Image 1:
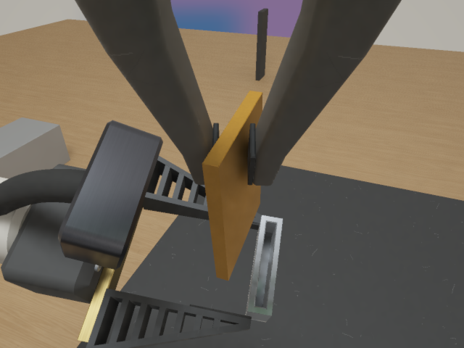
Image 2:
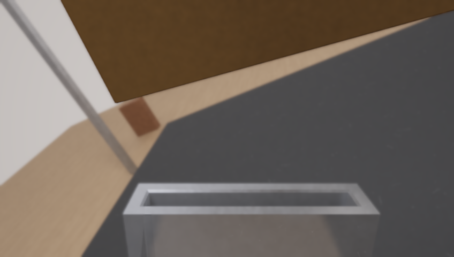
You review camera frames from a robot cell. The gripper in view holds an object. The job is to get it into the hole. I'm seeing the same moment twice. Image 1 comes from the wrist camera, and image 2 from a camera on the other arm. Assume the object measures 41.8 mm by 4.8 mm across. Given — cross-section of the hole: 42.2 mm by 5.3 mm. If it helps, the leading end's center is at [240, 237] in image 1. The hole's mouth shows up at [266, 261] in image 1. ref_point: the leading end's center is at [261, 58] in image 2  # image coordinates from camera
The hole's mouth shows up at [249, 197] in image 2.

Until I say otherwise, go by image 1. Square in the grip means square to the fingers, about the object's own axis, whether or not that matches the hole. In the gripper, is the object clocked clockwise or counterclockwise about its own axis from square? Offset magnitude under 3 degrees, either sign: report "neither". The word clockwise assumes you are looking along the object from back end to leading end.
Clockwise
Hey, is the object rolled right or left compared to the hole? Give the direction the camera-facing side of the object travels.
Left
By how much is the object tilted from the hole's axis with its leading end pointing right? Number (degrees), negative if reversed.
+8
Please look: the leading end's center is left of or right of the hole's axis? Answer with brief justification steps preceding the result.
Leading end at [240, 237], hole at [266, 261]
Gap along the axis ≈ 29.6 mm
Pushed straight in, it lands at [238, 256]
Its miss has a component of 28.5 px left
Scale that way ≈ 2.05 px/mm
Offset = 28.5 / 2.05 = 13.9 mm
Answer: Left
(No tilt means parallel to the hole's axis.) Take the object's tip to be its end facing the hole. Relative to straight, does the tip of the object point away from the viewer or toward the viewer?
toward
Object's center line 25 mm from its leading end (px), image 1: [238, 194]
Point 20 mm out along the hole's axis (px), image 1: [270, 250]
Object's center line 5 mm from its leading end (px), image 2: [250, 19]
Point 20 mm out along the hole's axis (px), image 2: [252, 102]
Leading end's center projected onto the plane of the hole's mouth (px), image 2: [254, 245]
